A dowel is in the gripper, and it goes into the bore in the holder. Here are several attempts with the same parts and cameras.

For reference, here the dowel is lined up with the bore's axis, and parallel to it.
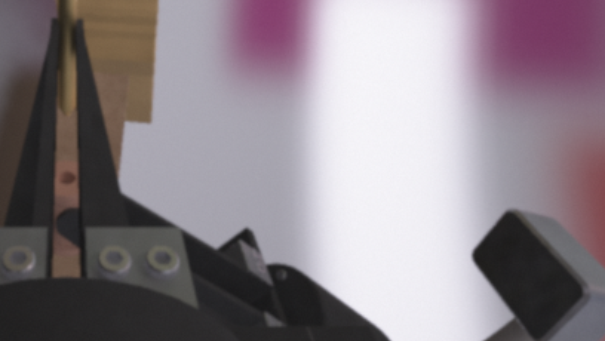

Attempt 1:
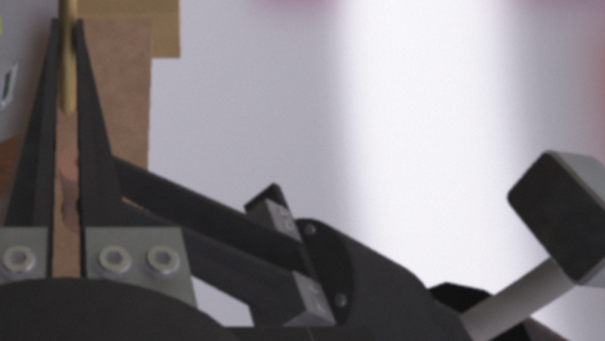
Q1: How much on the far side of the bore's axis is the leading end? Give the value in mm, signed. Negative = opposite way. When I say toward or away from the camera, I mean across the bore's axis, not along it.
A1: 1.9
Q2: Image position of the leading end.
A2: (66, 114)

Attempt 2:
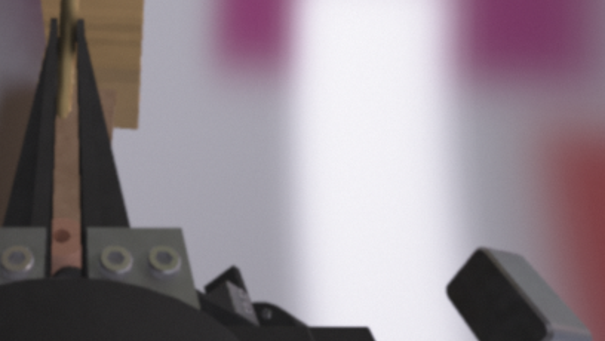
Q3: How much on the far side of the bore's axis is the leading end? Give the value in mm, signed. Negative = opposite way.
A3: -1.4
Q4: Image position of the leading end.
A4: (61, 117)

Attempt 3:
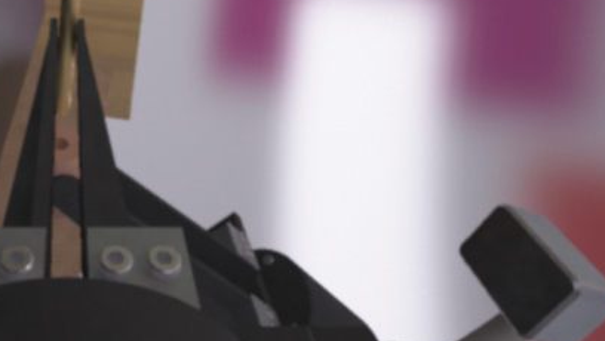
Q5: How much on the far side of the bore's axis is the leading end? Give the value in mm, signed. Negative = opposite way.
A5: 1.4
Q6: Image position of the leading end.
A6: (61, 113)

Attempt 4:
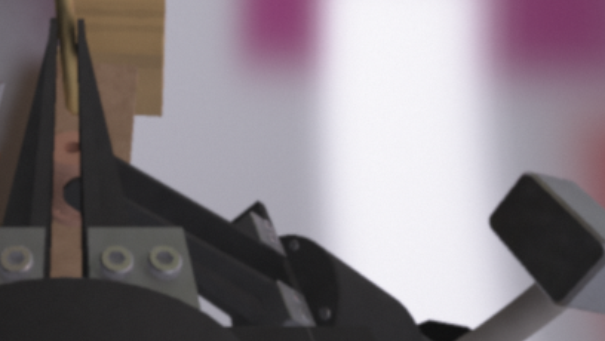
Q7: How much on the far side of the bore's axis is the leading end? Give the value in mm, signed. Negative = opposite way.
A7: -3.0
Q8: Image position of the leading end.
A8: (74, 113)

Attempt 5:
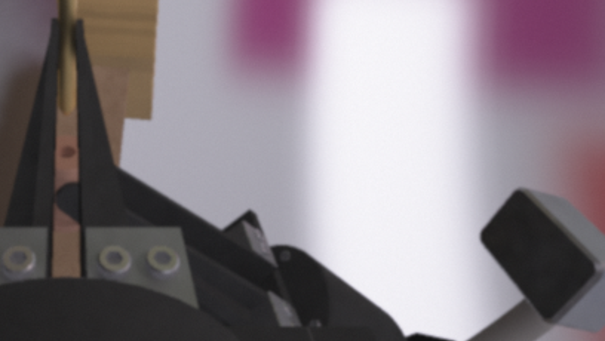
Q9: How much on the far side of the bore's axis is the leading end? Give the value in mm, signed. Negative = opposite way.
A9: 0.1
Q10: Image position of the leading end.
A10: (66, 114)

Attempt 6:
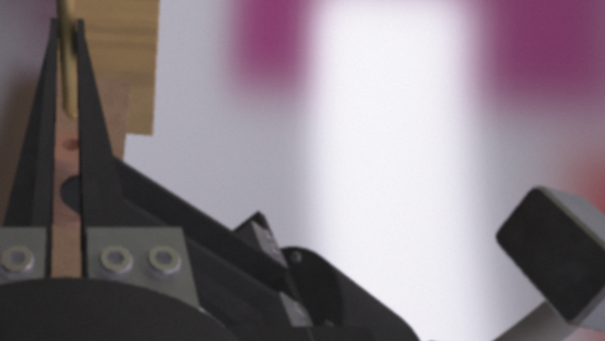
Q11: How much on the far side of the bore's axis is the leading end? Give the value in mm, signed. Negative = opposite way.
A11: 0.4
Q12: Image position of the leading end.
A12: (71, 117)

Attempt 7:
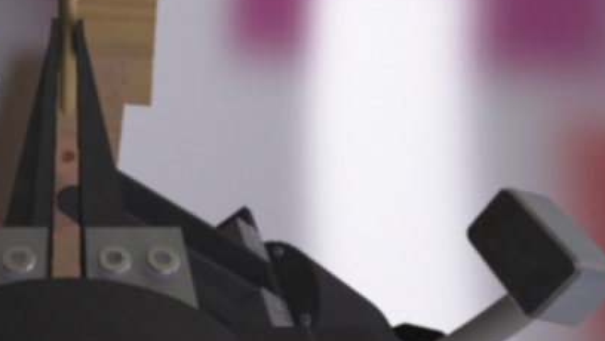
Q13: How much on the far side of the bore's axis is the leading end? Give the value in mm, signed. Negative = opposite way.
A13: -4.9
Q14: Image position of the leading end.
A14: (66, 114)
